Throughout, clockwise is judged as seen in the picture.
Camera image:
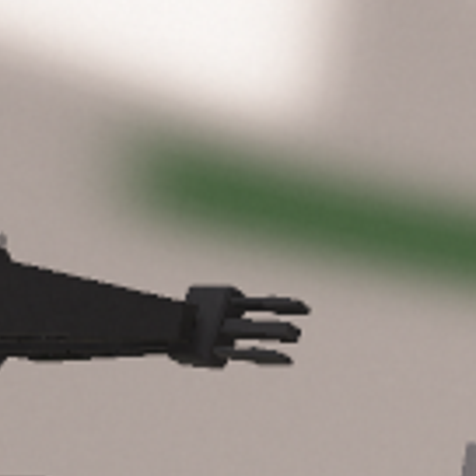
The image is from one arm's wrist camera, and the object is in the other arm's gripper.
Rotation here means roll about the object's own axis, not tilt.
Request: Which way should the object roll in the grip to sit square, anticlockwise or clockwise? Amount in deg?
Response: anticlockwise, 16 deg
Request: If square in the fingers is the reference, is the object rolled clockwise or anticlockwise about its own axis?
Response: clockwise
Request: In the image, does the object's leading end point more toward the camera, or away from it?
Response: toward
